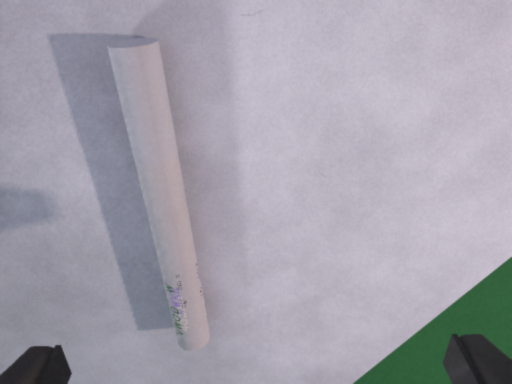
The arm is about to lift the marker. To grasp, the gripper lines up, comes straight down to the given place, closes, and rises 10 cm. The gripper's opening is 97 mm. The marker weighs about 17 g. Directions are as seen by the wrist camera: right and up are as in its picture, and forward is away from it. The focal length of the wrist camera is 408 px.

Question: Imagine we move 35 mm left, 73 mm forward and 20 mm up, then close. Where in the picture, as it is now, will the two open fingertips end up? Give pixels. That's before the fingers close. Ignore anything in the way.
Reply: (63, 244) and (287, 238)

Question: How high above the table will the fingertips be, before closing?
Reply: 4 mm

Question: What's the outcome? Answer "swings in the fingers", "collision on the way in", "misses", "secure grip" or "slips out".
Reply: secure grip
